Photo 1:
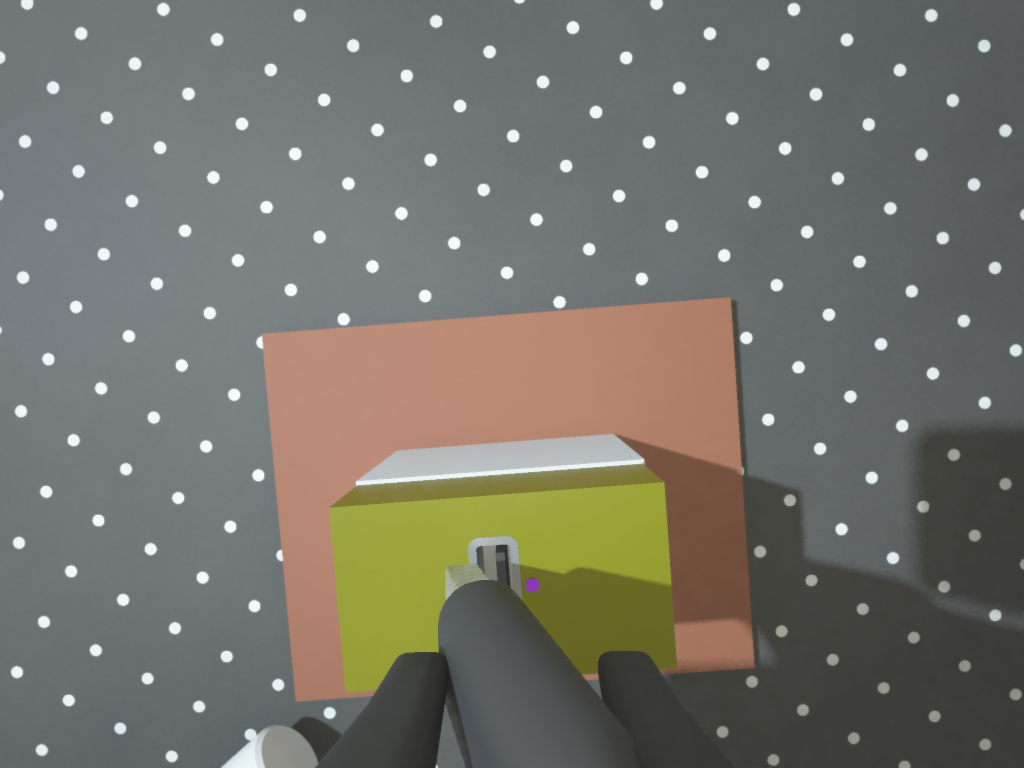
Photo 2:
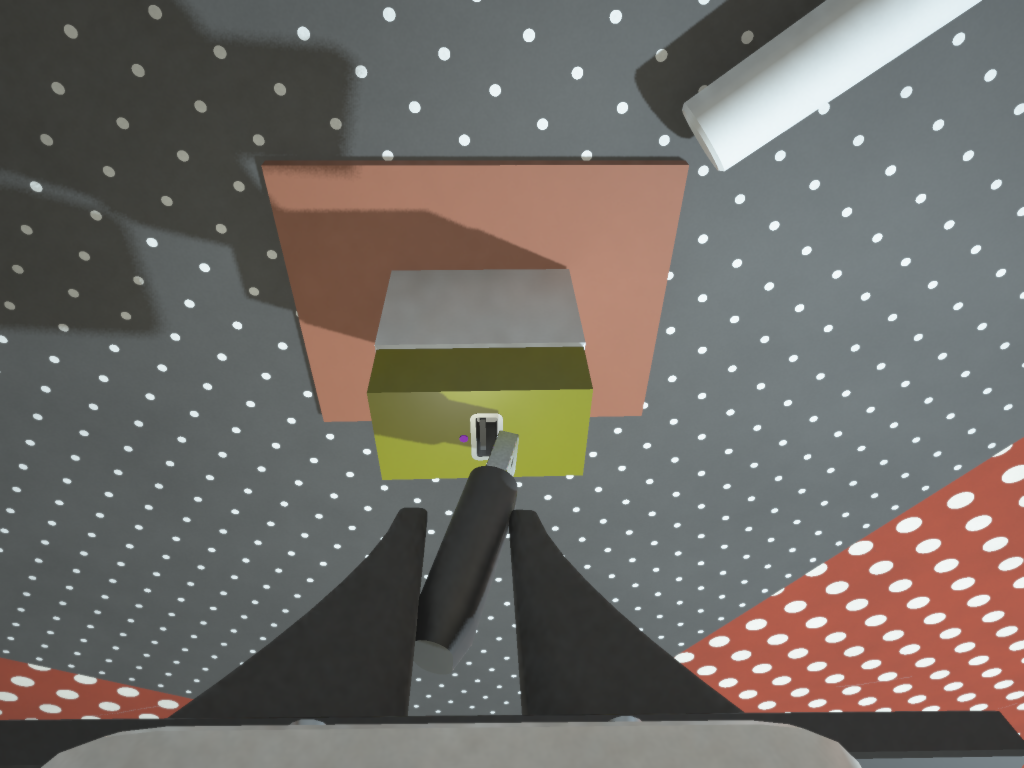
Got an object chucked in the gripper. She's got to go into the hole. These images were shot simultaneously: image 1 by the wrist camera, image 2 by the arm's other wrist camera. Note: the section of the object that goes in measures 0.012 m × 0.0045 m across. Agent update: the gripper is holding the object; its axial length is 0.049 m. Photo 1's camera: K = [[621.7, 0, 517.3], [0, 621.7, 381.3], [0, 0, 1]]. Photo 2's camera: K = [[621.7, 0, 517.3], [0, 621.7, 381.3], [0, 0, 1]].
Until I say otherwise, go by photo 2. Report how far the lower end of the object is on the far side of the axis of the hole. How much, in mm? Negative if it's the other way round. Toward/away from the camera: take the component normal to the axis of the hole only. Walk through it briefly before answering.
Photo 2: tip at [507, 450], hole at [486, 437]
Photo 1: tip at [461, 607], hole at [496, 587]
Let g be the gap along the axis, d the offset away from photo 2's camera, and s the offset to the right in photo 2
s ≈ 4.6 mm
In photo 2 it looks 3.0 mm out along the axis: 0.7 g + 0.72 d - 0.02 s = 3.0
In photo 1 it looks 3.1 mm out along the axis: 0.35 g - 0.92 d + 0.19 s = 3.1
Solving: g = 5.0 mm, d = -0.5 mm
=> -0.5
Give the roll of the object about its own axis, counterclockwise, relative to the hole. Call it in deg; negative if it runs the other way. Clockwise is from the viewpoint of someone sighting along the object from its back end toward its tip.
-4
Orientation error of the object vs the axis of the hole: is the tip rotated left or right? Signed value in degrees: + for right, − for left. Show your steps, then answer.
Tip at [507, 450]
30 mm back along its center line: [467, 561]
If it were straight, that would be at [512, 566]
The difference has a component of 45.5 px left
At about 5.38 px/mm, that's 45.5 / 5.38 = 8.5 mm
Its back end leans asin(8.5 / 30) = 16° that way, so its tip points right
=> 16
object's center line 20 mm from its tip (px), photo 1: [497, 675]
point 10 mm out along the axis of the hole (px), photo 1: [493, 615]
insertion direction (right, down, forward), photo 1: [0.01, -0.04, 1.00]
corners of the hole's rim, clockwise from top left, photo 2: [475, 417], [497, 417], [497, 456], [476, 456]
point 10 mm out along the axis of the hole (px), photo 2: [487, 469]
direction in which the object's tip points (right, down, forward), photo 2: [0.24, -0.61, 0.76]
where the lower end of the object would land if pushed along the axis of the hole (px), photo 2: [506, 435]
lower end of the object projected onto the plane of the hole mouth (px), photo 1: [464, 593]
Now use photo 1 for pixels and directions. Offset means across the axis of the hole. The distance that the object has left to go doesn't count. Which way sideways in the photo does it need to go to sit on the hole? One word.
right
